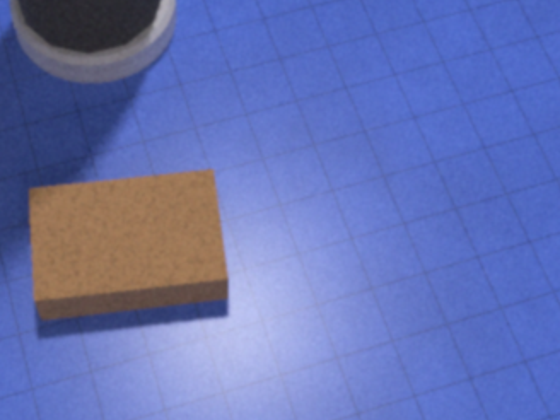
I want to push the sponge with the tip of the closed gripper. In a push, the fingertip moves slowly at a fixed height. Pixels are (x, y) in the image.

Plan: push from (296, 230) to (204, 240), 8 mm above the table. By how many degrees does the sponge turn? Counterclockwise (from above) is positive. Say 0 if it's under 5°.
0
